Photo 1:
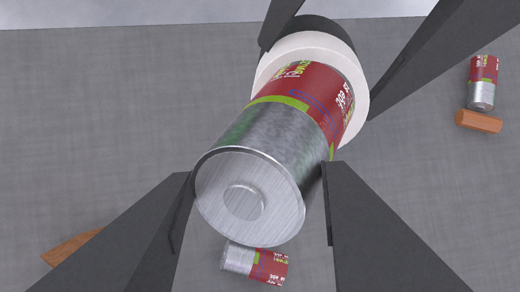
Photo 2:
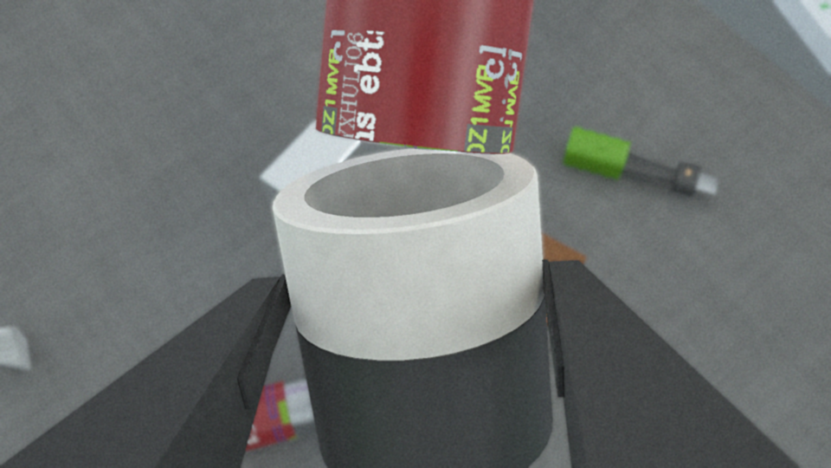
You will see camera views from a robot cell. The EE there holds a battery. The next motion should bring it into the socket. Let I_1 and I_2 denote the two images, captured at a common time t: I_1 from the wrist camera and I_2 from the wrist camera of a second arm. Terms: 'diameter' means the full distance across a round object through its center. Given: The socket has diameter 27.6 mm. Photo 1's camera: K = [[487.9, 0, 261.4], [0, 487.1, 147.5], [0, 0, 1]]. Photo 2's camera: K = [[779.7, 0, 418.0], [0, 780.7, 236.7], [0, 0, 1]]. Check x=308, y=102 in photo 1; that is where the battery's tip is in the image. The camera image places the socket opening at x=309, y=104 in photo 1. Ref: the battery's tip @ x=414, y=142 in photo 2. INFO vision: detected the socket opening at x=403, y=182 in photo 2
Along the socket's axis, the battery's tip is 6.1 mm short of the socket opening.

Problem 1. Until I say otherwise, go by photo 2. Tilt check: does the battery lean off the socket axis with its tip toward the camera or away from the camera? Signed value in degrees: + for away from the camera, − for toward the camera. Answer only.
-10
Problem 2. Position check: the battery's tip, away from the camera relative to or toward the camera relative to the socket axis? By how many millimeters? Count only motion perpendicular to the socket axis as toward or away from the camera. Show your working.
Photo 2: tip at x=414, y=142, socket at x=403, y=182
Photo 1: tip at x=308, y=102, socket at x=309, y=104
Let g be the gap along the axis, d the offset away from photo 2's camera, and s the offset to the right in photo 2
s ≈ 2.0 mm
In photo 2 it looks 5.0 mm out along the axis: 0.96 g + 0.29 d = 5.0
In photo 1 it looks -0.7 mm out along the axis: 0.4 g + 0.77 d - 0.5 s = -0.7
Solving: g = 6.0 mm, d = -2.7 mm
=> 2.7 mm toward
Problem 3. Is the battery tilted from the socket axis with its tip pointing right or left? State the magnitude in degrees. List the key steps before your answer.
Tip at x=414, y=142
10 mm back along its center line: x=422, y=64
If it were straight, that would be at x=404, y=65
The difference has a component of 18.3 px right
At about 7.82 px/mm, that's 18.3 / 7.82 = 2.3 mm
Its tail end leans asin(2.3 / 10) = 13° that way, so its tip points left
=> 13° left
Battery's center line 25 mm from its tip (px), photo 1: x=282, y=143
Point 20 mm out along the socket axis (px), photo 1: x=311, y=134
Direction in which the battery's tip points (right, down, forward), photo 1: [0.35, -0.49, 0.80]
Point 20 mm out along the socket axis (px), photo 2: x=384, y=33
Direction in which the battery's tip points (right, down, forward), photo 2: [-0.11, 0.98, 0.18]
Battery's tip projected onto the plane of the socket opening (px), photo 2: x=419, y=186
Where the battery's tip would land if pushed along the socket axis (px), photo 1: x=308, y=94
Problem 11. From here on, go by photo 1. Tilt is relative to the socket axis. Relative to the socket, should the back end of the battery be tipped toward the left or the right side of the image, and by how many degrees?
Toward the right side, 17 degrees
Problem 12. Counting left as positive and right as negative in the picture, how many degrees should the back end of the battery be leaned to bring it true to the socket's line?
-17°
